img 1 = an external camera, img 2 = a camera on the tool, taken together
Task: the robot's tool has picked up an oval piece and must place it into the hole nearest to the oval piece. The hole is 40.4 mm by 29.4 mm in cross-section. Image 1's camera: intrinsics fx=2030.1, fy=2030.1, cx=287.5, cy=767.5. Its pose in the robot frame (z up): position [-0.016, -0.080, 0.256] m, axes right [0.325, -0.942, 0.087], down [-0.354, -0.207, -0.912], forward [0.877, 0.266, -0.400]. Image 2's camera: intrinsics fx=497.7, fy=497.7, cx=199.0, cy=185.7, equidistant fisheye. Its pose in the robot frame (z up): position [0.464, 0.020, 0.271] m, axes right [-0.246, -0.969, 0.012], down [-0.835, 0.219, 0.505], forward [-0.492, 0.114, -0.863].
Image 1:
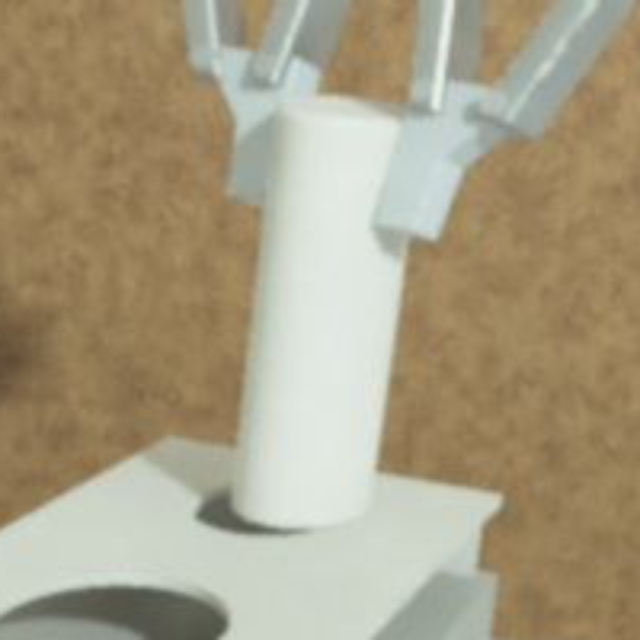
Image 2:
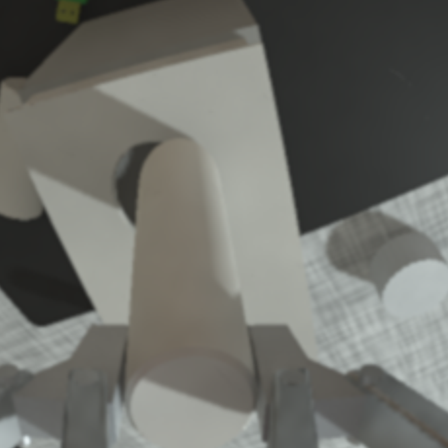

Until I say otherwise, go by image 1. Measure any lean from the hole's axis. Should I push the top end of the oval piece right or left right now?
Left
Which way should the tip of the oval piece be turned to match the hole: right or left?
Right
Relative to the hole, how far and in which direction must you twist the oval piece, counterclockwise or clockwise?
Twist it 15° counterclockwise.
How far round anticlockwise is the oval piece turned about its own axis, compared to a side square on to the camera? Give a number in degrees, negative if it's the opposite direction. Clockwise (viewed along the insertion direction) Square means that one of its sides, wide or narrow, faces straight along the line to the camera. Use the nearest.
-32
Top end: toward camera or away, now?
toward
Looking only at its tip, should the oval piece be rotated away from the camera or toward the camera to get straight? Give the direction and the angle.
Toward the camera, 2°
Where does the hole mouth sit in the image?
(265, 508)
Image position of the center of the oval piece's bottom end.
(300, 507)
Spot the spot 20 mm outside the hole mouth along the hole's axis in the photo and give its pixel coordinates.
(273, 416)
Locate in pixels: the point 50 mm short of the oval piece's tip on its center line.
(330, 274)
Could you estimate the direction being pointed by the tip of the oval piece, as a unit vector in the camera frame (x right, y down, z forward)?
[-0.12, 0.89, 0.43]
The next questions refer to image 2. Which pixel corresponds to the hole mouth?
(161, 198)
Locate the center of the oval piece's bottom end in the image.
(179, 188)
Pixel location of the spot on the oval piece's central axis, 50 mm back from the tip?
(185, 296)
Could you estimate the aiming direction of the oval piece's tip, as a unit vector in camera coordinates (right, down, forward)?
[-0.06, -0.51, 0.86]
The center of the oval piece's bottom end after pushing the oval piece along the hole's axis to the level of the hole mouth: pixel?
(179, 187)
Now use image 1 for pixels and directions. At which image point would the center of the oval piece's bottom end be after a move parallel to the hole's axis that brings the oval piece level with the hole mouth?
(300, 511)
